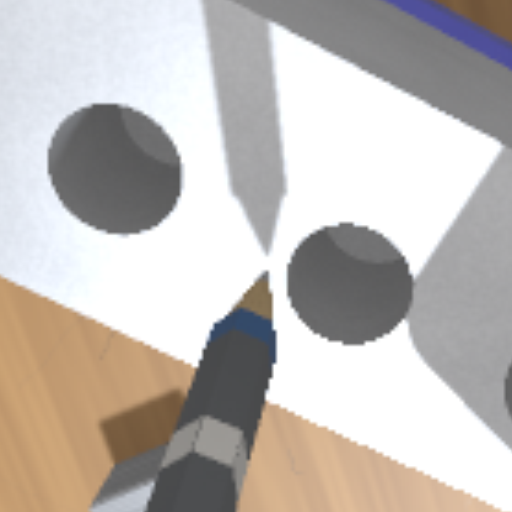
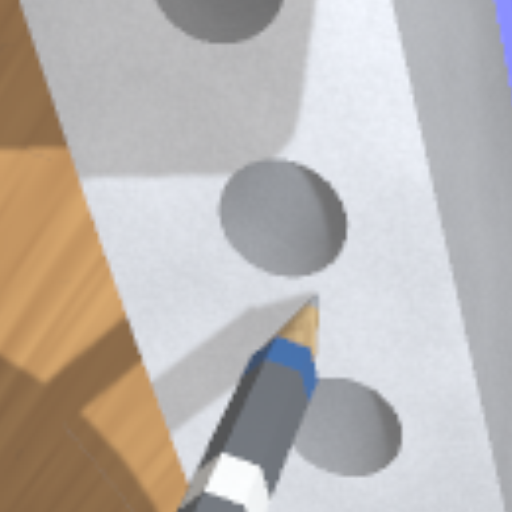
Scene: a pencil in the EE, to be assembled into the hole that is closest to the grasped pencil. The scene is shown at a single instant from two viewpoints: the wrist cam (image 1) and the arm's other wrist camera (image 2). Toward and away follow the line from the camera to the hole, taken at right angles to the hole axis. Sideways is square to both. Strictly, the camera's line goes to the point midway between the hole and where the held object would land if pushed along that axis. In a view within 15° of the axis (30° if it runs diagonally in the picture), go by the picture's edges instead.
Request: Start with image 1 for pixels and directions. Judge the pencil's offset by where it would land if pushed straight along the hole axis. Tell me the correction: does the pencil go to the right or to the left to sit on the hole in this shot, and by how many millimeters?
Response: To the right, 9.3 millimeters

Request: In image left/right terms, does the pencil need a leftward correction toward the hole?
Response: No

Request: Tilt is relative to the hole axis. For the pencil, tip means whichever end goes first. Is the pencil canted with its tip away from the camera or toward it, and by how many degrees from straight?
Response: Tip toward the camera, 5°

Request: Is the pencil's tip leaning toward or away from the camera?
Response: It's leaning toward the camera.

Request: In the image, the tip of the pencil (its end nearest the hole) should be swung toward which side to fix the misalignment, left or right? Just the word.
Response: right

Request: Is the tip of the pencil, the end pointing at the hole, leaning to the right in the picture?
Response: No

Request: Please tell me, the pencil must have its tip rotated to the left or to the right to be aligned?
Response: To the right.
